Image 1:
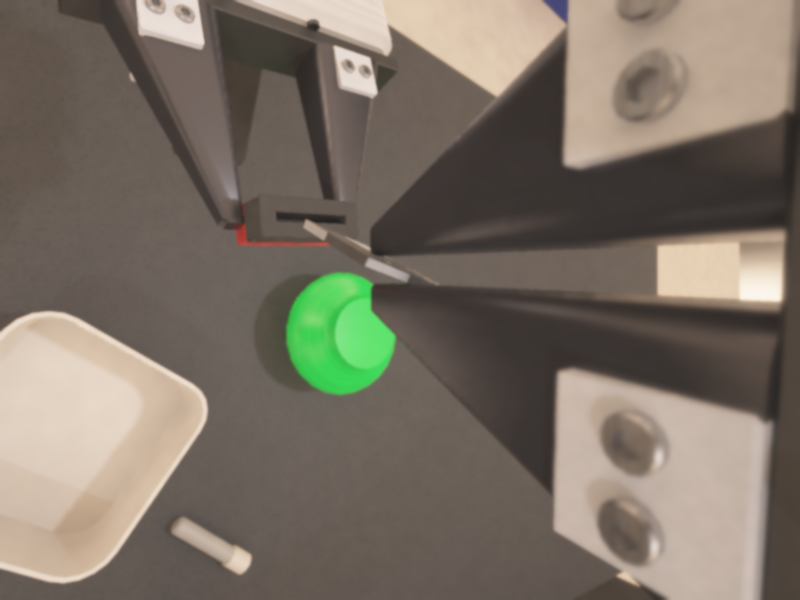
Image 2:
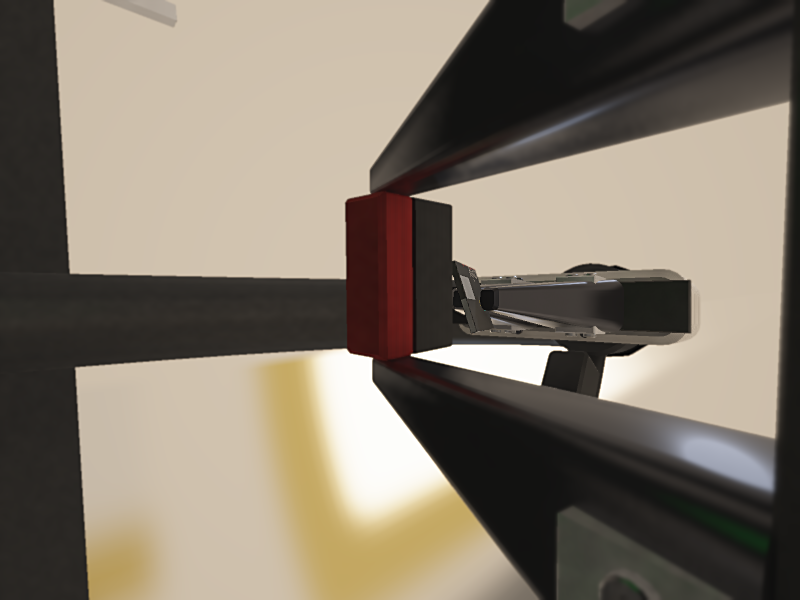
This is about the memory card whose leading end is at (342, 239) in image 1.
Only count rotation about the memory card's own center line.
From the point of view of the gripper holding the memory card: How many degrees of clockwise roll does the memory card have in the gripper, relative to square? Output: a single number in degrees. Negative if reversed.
+18
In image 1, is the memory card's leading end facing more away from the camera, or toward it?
Away
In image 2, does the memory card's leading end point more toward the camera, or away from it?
Toward
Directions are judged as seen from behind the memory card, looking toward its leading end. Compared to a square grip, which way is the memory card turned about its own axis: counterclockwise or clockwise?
Clockwise
